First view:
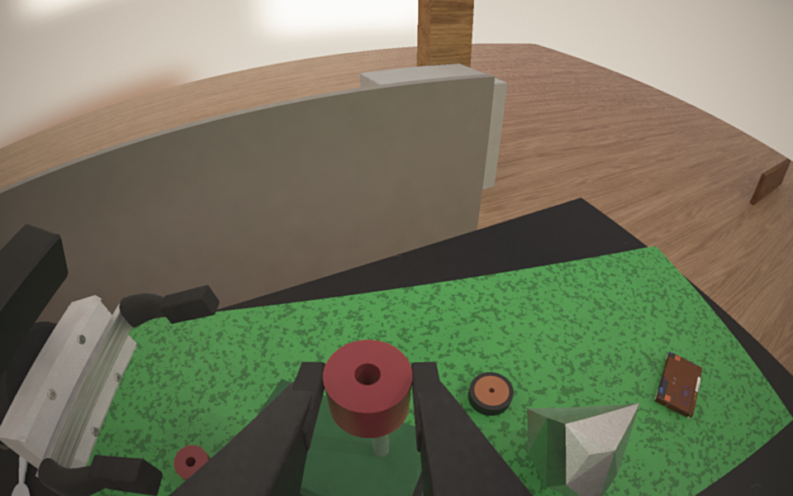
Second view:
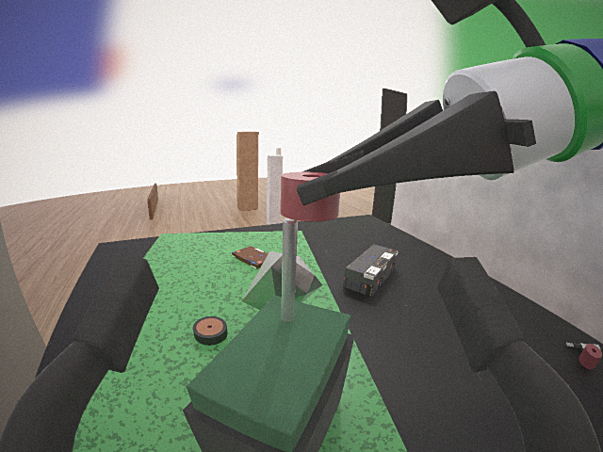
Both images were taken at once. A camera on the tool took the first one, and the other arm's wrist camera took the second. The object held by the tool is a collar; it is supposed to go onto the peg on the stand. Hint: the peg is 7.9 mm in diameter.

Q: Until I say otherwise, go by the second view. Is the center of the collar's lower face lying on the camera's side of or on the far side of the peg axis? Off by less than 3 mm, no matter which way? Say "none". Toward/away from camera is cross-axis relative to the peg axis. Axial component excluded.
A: none
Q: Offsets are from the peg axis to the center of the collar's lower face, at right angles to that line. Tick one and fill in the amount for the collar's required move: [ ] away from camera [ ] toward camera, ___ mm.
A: Away from camera, 2.1 mm
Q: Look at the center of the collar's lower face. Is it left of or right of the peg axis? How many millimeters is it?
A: 9.6 mm right
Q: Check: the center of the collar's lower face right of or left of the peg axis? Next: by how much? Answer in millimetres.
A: 9.6 mm right
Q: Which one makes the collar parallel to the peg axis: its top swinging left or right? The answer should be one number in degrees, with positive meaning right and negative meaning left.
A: 0
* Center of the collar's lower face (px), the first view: (369, 402)
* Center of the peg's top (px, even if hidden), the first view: (375, 386)
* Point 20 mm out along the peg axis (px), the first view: (373, 356)
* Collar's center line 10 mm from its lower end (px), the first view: (368, 388)
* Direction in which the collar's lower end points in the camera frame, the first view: [-0.02, 0.79, 0.62]
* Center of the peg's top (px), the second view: (290, 219)
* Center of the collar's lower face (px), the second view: (309, 213)
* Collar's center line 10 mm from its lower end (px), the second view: (310, 194)
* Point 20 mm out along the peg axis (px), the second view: (291, 180)
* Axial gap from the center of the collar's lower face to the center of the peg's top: 4.2 mm
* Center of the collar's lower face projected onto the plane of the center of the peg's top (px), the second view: (309, 221)
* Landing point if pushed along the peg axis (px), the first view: (370, 408)
